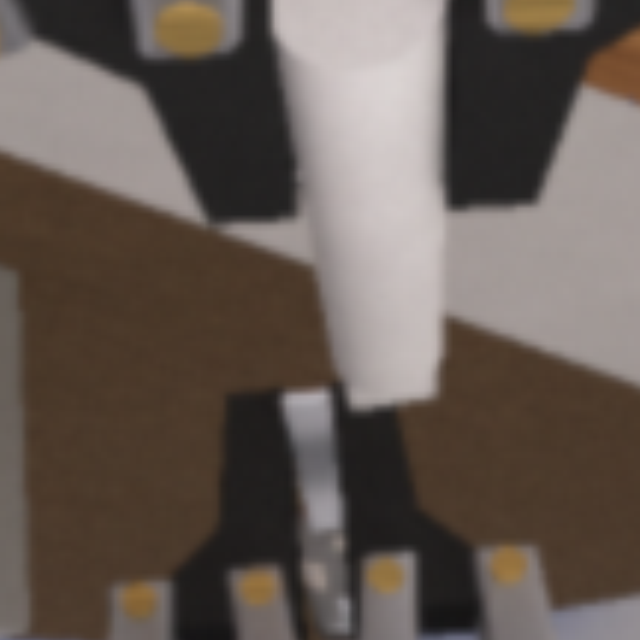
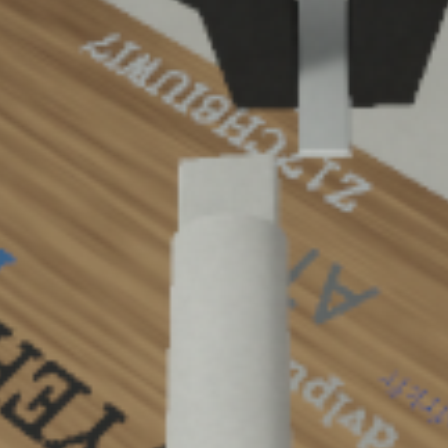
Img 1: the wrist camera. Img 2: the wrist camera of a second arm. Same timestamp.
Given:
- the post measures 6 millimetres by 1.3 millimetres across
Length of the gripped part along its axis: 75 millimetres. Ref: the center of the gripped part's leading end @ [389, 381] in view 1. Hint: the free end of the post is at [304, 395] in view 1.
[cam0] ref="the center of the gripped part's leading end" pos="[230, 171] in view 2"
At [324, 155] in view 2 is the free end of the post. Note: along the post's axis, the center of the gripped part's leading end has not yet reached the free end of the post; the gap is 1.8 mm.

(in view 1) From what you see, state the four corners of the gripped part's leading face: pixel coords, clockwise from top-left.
[343, 365], [429, 351], [436, 397], [350, 410]

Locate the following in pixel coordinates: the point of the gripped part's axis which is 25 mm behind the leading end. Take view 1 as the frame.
[382, 295]

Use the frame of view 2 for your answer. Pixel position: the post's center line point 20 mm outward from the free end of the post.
[325, 313]

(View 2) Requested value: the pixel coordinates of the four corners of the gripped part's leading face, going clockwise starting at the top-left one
[178, 158], [274, 150], [280, 184], [188, 191]

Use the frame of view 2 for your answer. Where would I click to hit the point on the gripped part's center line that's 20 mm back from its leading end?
[229, 326]

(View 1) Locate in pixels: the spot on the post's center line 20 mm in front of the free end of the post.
[292, 325]

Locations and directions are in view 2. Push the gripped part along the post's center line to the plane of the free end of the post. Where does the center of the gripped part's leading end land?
[230, 158]

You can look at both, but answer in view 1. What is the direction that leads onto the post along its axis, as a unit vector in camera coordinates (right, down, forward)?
[0.06, 0.19, 0.98]

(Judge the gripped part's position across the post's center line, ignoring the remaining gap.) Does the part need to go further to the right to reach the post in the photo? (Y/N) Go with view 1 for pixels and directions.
N

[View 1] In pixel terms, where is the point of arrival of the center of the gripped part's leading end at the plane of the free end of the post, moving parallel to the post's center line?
[389, 386]

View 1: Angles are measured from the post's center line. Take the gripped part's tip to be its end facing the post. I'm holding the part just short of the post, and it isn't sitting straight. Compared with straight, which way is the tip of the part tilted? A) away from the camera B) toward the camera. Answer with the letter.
A

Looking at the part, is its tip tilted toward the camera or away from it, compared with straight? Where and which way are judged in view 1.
away

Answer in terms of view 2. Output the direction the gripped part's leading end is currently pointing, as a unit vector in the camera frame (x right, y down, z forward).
[-0.01, -0.92, 0.39]

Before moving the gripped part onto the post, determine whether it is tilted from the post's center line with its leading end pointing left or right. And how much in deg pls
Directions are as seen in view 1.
1 deg right

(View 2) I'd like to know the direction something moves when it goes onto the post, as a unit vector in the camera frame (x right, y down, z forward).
[0.01, -0.94, 0.35]

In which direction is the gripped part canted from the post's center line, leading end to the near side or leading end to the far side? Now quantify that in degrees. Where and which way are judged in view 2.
2 deg to the far side

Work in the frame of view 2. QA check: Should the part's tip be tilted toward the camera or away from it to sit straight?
The tip should be tilted 2° toward the camera.
